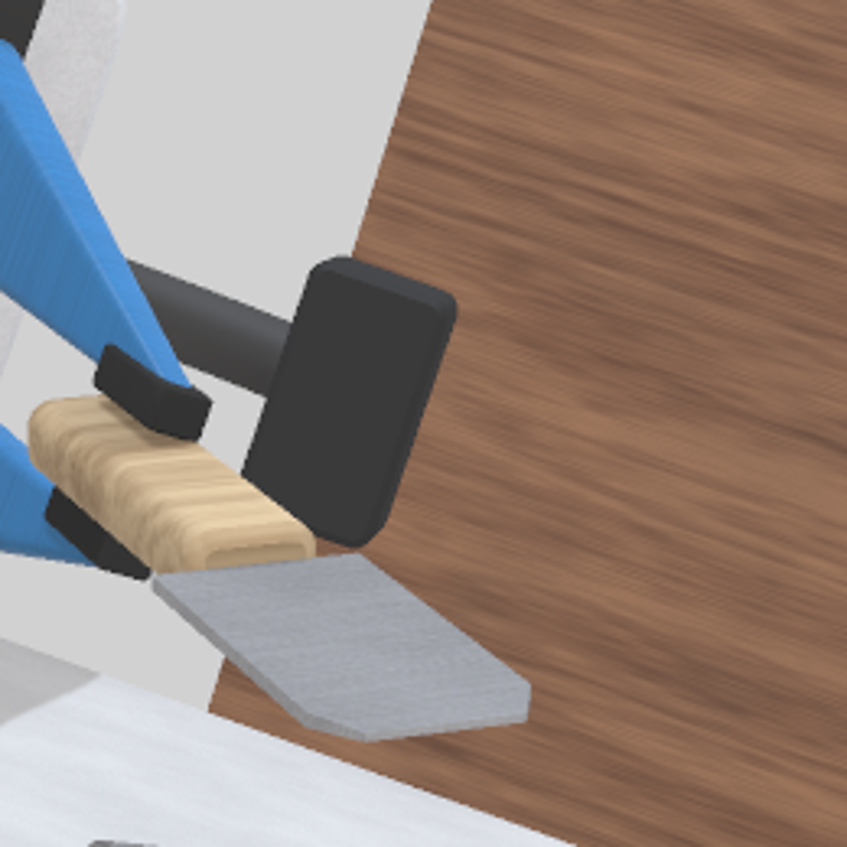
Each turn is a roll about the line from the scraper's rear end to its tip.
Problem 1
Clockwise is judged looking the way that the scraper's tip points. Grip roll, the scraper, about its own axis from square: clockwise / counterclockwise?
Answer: Clockwise
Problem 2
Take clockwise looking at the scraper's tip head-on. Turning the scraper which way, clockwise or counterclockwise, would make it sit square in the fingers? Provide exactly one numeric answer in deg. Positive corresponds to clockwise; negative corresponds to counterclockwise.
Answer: +21
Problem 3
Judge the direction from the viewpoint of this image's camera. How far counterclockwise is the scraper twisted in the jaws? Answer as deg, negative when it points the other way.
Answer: +21
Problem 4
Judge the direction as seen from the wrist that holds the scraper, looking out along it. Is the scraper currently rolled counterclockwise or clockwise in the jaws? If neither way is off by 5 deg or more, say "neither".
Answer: Clockwise
